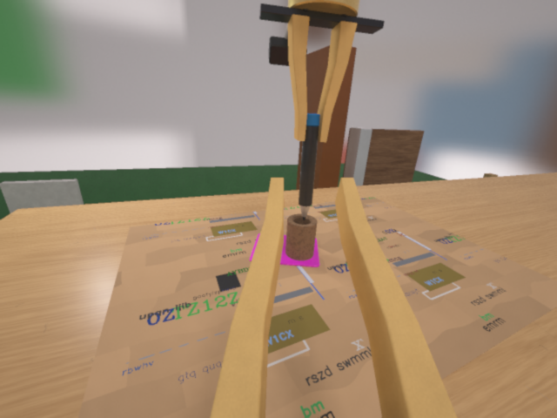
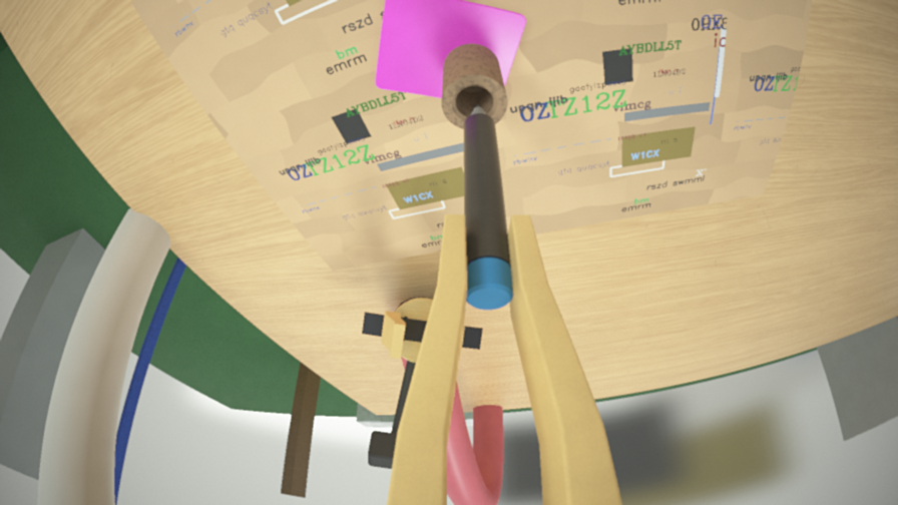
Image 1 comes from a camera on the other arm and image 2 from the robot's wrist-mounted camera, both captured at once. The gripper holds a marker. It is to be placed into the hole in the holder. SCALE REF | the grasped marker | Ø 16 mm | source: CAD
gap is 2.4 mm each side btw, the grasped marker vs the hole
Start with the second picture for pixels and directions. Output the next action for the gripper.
It's lined up and straight, so push it straight in.
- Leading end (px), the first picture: x=303, y=220
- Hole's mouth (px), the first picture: x=302, y=219
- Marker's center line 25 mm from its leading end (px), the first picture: x=305, y=200
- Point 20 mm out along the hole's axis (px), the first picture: x=303, y=204
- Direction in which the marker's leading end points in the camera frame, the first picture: [-0.05, 0.93, 0.36]
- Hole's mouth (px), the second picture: x=474, y=103
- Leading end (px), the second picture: x=477, y=105
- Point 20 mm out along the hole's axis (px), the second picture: x=476, y=124
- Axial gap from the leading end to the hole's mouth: 0.2 mm
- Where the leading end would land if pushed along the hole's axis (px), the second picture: x=477, y=105
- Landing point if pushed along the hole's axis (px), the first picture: x=303, y=220
